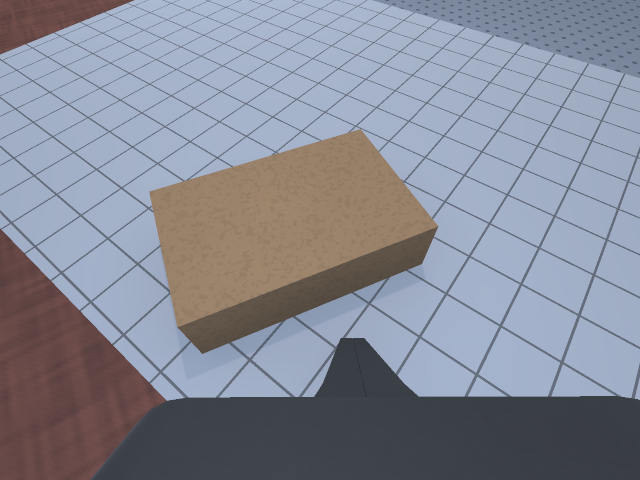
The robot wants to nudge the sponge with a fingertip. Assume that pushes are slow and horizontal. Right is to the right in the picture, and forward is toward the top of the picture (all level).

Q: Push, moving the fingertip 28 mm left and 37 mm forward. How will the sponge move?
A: It slides, and turns clockwise by about 15° (seen from above).
